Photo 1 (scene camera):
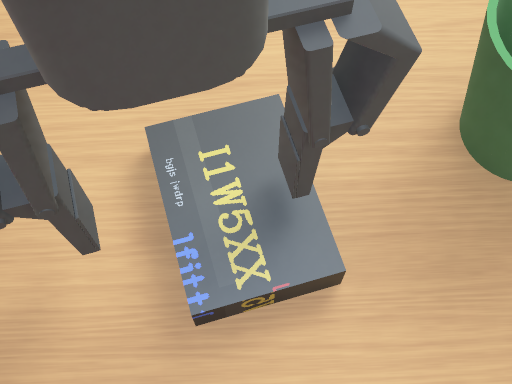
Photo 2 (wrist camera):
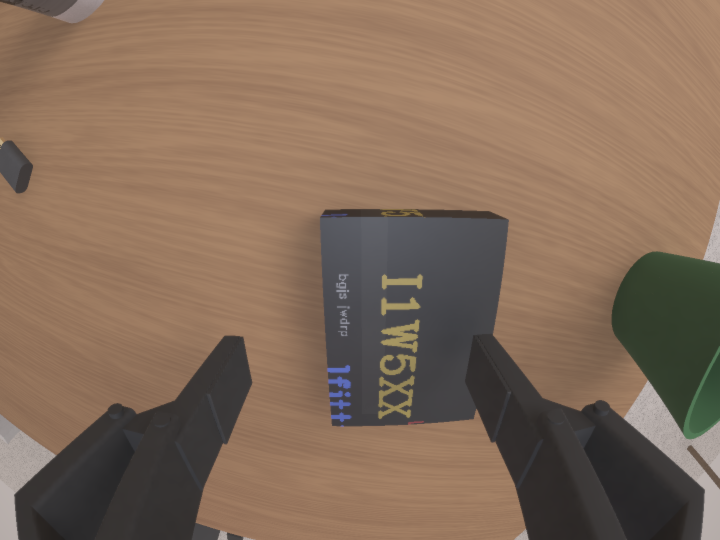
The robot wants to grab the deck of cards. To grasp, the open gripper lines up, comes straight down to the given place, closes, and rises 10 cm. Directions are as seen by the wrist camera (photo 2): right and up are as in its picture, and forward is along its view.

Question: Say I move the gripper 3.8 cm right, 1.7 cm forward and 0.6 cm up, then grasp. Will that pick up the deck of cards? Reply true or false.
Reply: false
